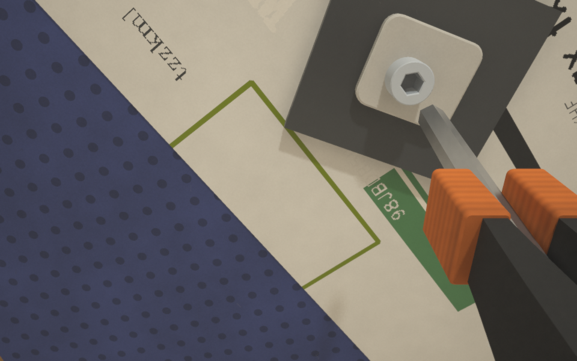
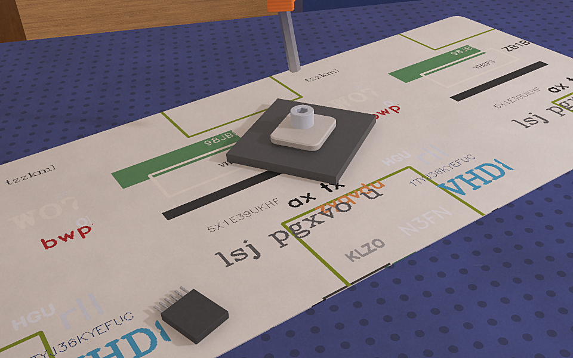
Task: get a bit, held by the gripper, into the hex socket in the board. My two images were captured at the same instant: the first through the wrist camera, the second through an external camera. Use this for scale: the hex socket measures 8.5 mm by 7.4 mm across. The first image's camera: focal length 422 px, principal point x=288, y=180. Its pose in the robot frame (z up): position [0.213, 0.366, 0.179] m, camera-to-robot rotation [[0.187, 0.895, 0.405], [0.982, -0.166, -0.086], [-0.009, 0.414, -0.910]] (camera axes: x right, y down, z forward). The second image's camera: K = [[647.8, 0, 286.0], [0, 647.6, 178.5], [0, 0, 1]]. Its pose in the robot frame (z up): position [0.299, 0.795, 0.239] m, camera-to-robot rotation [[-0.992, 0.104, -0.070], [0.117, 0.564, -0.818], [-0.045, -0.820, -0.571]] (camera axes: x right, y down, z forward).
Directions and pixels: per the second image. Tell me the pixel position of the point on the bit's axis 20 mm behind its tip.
x=289, y=42
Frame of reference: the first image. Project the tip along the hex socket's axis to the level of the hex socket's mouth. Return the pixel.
x=406, y=94
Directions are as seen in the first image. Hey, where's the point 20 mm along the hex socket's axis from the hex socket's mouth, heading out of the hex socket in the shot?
x=428, y=96
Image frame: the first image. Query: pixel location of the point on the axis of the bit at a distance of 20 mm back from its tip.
x=449, y=145
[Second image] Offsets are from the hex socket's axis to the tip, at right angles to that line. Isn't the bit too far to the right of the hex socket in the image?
No
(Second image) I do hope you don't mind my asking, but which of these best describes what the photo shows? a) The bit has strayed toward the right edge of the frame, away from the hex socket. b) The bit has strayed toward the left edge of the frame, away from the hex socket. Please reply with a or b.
b
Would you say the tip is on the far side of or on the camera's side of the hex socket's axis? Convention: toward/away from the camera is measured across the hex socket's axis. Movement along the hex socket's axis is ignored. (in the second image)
Far side
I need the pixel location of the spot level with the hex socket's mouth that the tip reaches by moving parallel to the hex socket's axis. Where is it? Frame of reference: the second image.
x=296, y=109
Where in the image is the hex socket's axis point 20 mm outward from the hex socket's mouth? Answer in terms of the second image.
x=301, y=84
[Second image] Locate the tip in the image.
x=295, y=70
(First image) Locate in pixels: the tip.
x=430, y=115
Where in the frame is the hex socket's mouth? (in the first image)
x=412, y=83
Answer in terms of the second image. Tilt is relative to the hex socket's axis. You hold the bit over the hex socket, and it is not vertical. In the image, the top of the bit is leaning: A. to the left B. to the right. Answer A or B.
A
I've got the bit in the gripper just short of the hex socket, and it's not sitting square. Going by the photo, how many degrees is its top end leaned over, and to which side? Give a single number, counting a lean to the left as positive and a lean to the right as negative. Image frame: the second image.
8°
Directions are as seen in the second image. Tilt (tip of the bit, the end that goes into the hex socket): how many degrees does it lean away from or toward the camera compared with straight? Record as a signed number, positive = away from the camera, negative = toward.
-2°
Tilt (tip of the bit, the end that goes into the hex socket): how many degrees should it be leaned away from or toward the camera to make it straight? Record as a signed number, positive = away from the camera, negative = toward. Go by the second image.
2°
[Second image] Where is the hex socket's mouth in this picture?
x=302, y=110
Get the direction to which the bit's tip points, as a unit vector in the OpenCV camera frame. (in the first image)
[0.03, -0.53, 0.85]
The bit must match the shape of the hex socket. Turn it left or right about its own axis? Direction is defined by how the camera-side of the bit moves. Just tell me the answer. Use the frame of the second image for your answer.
Left
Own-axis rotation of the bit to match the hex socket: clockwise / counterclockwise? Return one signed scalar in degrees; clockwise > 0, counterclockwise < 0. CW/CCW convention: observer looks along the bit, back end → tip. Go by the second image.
20
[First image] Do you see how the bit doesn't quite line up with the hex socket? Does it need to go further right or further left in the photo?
It needs to go further right.
